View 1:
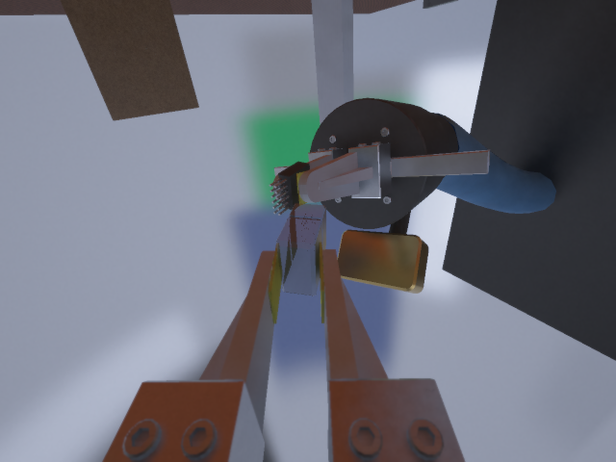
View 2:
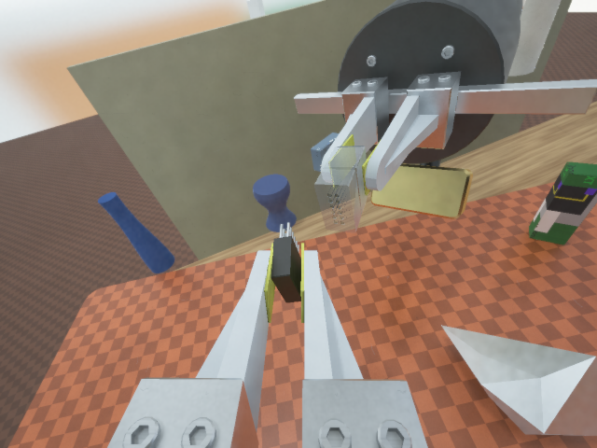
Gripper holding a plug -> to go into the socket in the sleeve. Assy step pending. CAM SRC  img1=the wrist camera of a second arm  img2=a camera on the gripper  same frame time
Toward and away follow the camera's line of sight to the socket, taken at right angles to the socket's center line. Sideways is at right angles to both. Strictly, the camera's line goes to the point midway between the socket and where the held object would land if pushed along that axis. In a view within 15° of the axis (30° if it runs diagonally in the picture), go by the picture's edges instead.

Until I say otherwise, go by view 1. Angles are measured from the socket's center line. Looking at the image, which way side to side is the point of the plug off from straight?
Left
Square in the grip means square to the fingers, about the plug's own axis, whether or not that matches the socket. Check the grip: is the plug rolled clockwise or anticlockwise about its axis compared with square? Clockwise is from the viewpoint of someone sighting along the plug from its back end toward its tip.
Anticlockwise
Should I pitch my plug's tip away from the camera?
No.
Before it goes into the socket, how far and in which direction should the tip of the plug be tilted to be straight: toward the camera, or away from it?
11° toward the camera
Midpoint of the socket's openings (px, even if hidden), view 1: (310, 229)
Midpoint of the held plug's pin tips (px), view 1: (274, 200)
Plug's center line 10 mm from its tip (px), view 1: (289, 190)
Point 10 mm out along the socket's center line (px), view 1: (315, 215)
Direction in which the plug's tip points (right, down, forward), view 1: [-0.54, 0.52, -0.66]
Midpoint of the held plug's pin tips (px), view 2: (290, 235)
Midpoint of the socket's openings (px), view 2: (336, 210)
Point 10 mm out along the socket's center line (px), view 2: (327, 231)
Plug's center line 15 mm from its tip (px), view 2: (288, 269)
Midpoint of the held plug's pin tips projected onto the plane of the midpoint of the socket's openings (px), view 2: (298, 219)
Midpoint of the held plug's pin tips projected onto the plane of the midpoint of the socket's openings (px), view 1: (268, 211)
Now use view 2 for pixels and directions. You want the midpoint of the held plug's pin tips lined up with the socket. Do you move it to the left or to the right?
Right
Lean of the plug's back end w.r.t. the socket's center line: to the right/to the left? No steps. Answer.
Right
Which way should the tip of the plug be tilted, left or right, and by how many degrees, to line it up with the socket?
Right, 19 degrees
